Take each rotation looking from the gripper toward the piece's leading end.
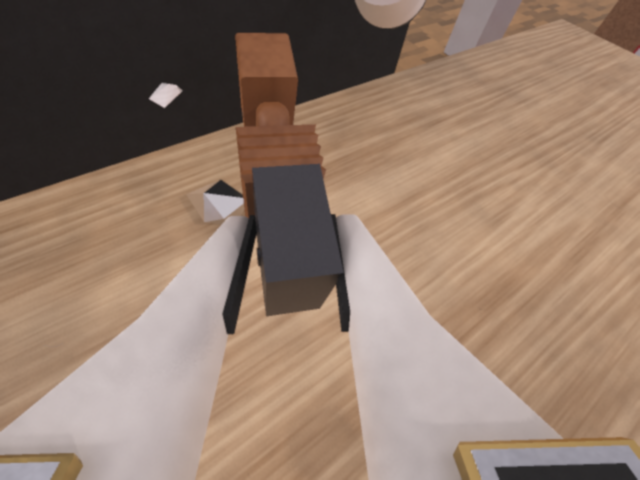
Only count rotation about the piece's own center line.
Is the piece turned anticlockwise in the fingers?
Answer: no
